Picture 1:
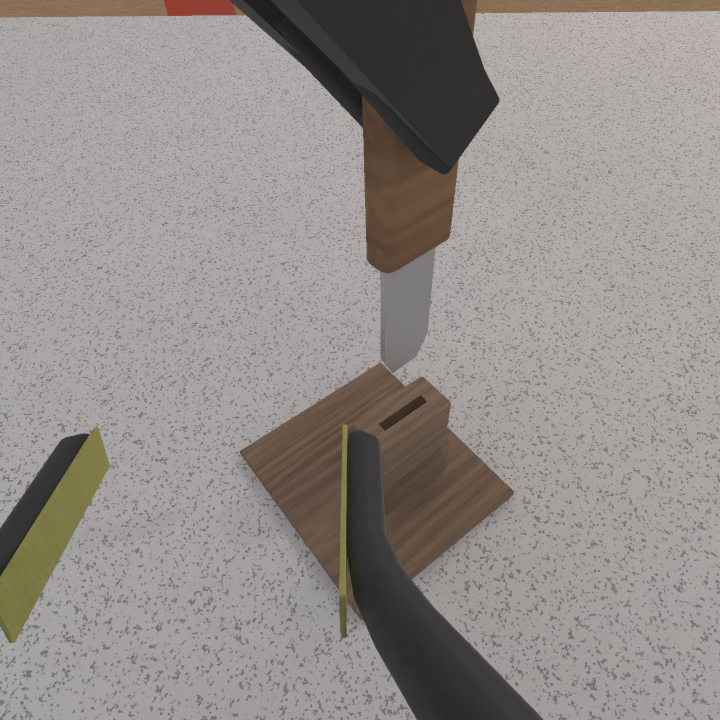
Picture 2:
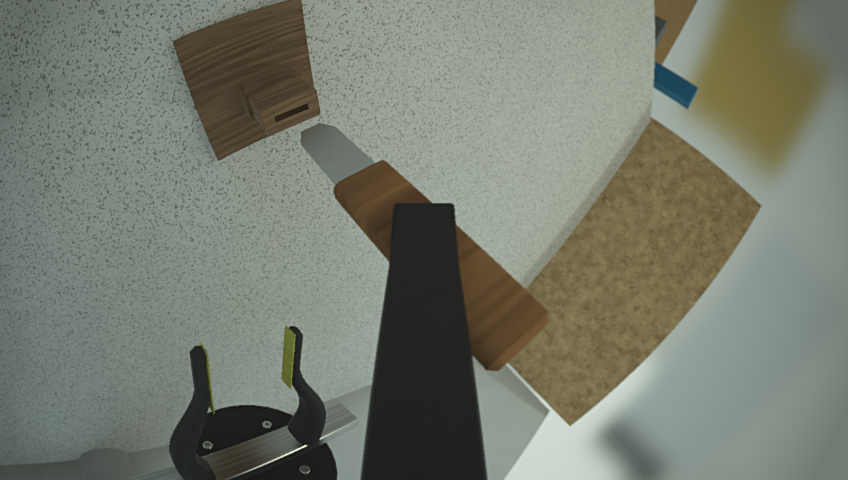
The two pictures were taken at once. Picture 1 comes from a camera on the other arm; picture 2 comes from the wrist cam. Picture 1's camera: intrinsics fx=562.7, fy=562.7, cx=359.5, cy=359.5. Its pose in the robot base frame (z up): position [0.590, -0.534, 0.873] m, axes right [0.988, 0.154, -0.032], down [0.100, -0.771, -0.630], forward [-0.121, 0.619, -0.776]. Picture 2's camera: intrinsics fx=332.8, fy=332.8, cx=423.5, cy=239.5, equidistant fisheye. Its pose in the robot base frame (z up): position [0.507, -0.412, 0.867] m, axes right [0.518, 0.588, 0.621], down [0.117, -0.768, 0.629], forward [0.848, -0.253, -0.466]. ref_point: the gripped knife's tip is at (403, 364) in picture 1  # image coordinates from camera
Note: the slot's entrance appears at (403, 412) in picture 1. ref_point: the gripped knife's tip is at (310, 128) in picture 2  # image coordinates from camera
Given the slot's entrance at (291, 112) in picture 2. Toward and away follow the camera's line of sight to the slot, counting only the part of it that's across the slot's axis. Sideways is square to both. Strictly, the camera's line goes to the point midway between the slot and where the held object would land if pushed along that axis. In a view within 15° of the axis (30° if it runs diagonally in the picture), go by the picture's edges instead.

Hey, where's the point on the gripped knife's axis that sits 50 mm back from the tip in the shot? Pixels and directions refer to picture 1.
(410, 215)
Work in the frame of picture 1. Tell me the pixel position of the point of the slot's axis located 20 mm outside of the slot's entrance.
(405, 372)
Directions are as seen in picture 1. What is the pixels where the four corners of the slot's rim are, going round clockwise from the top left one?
(378, 423), (420, 395), (427, 401), (384, 430)
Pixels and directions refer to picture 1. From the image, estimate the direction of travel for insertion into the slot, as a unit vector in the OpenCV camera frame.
[0.03, 0.63, 0.78]
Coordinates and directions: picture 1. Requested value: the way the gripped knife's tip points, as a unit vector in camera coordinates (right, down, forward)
[0.03, 0.63, 0.78]
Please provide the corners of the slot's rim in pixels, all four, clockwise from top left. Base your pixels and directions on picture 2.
(274, 116), (307, 103), (308, 108), (275, 122)
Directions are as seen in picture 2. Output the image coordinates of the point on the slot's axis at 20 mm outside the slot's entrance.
(308, 129)
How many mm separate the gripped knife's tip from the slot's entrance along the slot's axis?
21.9 mm
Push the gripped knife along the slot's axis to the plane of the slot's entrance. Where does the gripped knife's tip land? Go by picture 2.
(292, 109)
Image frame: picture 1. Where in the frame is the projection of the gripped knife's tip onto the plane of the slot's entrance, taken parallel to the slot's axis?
(401, 408)
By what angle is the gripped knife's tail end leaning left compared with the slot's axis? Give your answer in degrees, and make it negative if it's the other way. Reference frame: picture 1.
0
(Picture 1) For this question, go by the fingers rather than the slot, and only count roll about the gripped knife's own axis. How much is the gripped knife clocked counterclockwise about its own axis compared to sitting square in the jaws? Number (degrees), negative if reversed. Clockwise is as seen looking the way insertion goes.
0
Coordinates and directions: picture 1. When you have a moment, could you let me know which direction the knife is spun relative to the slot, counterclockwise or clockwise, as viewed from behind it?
Counterclockwise
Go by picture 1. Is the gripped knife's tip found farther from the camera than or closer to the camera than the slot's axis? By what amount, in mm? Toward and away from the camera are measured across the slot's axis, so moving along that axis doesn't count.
farther, 1.6 mm
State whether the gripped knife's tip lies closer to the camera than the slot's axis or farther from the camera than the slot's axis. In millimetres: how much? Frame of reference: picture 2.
closer, 1.1 mm
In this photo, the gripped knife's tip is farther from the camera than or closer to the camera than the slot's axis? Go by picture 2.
closer
